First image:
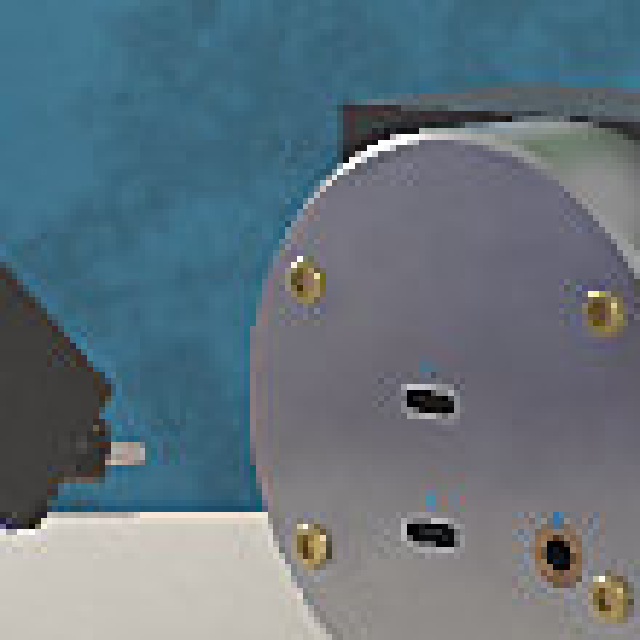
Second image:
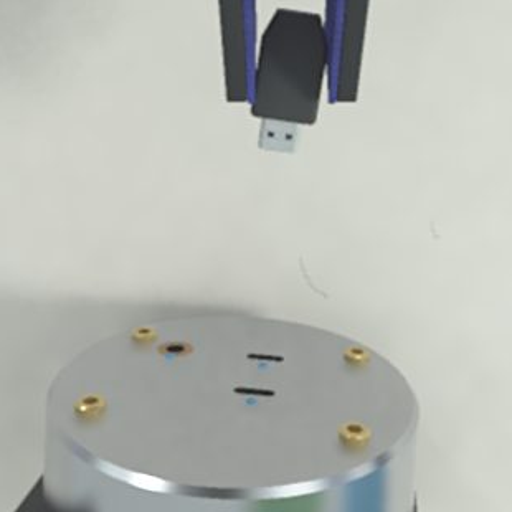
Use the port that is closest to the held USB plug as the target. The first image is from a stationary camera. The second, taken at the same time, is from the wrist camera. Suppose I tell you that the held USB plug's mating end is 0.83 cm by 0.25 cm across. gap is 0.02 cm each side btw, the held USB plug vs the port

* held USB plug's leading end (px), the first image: (126, 453)
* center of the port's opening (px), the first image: (429, 401)
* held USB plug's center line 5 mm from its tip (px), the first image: (92, 451)
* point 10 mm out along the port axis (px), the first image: (374, 411)
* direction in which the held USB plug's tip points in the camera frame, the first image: [0.85, 0.12, 0.52]
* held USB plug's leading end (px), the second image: (277, 149)
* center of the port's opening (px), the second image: (254, 392)
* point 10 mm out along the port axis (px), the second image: (256, 344)
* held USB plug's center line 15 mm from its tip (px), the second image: (288, 77)
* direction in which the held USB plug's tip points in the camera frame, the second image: [-0.15, 0.96, 0.22]
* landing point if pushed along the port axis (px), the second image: (266, 391)
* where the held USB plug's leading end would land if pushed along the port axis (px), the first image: (416, 405)
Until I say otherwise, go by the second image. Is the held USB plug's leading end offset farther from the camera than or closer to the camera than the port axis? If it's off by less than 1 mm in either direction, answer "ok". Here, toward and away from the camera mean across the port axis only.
ok
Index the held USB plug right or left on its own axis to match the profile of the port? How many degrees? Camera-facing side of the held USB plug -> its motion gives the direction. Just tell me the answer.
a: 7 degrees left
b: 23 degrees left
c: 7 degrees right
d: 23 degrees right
a
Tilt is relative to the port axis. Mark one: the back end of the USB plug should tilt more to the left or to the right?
left
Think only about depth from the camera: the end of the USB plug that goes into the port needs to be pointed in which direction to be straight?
Toward the camera
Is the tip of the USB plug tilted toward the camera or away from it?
away
